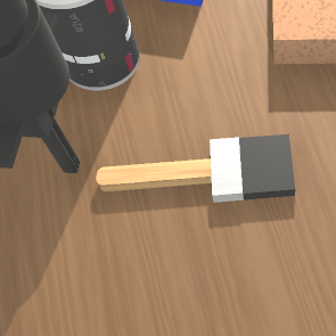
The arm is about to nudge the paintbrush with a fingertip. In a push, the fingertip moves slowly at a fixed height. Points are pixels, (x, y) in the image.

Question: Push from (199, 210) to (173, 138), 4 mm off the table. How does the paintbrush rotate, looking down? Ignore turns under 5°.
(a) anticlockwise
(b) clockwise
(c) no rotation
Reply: b
